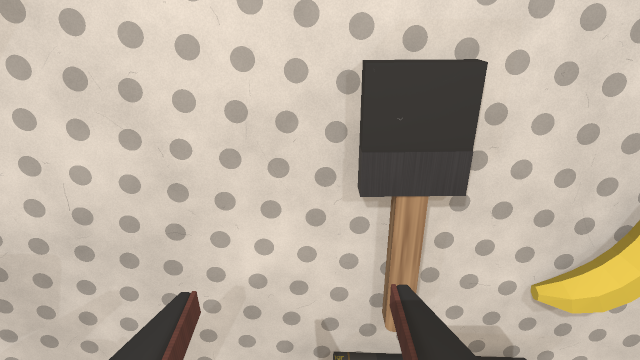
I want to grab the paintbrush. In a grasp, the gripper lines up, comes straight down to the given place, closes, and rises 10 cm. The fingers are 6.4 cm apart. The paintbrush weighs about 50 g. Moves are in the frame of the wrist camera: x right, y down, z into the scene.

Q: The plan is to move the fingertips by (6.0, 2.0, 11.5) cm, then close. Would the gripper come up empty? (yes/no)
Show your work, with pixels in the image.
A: Open fingertips: (350, 273) and (449, 269)
Their height above the table: 0.2 cm
Way in: clear.
The fingers overlap it by 1.0 cm from their tips.
Width at the pads: 1.7 cm
Once gripped, the pads press on it head-on.
Weight: about 50 g
Center of mass: (411, 182), 6.5 cm horizontally from the middle of where it's gripped
The pads can hold that.
Answer: no

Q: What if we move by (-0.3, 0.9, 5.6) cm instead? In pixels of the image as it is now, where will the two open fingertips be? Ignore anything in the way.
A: (229, 282) and (361, 278)

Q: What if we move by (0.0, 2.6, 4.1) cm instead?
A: (228, 331) and (372, 326)

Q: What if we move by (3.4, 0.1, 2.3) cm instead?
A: (303, 286) and (464, 280)

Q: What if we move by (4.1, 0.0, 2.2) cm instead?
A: (321, 283) and (483, 277)

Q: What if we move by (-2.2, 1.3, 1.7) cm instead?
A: (155, 320) and (323, 314)

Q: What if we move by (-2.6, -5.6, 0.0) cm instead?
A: (122, 135) and (313, 128)
